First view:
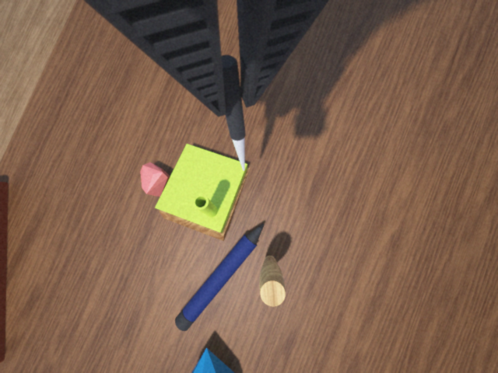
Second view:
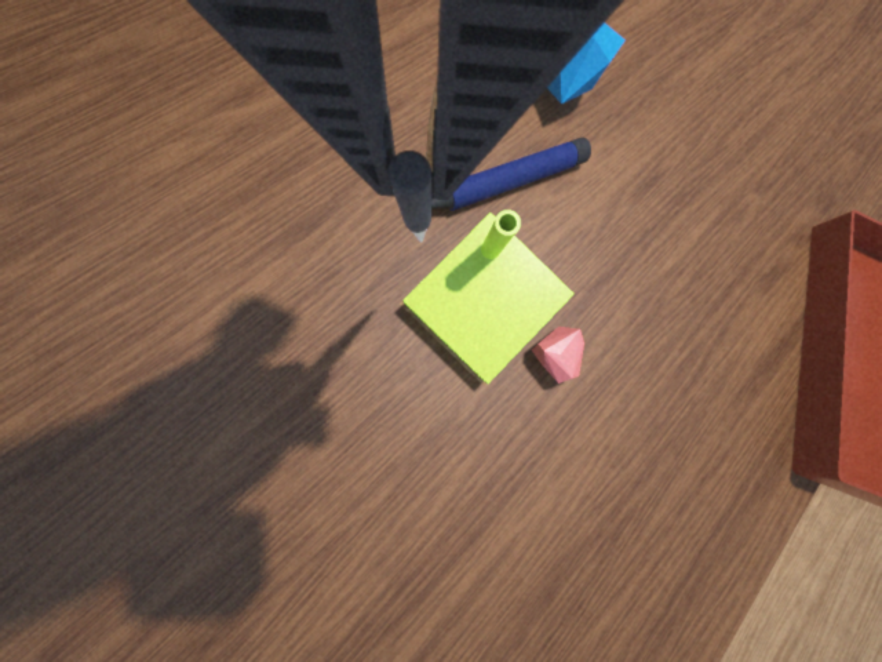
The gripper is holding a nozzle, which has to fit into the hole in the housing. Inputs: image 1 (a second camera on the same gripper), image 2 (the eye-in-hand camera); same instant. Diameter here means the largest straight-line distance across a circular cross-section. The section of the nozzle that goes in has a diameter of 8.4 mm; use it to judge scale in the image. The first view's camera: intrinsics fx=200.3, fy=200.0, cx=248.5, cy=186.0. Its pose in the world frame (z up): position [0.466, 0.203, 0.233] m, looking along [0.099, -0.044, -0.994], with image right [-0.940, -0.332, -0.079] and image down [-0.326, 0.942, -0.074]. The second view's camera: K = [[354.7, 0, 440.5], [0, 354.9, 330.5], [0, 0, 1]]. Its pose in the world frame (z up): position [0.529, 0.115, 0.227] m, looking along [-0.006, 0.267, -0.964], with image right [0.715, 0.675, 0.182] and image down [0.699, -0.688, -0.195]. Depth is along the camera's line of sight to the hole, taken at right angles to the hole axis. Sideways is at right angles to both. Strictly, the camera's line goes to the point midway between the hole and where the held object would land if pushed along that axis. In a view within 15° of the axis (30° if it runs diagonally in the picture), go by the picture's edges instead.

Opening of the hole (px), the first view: [200, 201]
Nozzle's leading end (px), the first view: [243, 169]
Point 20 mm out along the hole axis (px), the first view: [193, 196]
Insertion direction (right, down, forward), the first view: [0.01, 0.27, 0.96]
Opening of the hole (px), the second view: [507, 222]
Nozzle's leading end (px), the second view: [421, 240]
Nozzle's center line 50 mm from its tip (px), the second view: [417, 216]
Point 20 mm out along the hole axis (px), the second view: [518, 206]
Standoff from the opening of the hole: 2.5 mm
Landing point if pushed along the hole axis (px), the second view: [421, 241]
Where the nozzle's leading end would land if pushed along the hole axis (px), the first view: [243, 170]
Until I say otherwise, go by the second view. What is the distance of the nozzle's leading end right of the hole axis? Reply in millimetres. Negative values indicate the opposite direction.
-37.6
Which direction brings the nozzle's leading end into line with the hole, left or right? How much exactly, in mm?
Right, 37.6 mm
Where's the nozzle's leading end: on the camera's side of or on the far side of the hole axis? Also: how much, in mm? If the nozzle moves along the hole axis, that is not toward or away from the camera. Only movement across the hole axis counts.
Camera's side, 22.2 mm
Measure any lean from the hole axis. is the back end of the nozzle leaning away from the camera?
no
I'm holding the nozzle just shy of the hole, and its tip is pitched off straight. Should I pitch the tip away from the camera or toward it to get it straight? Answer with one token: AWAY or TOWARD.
TOWARD
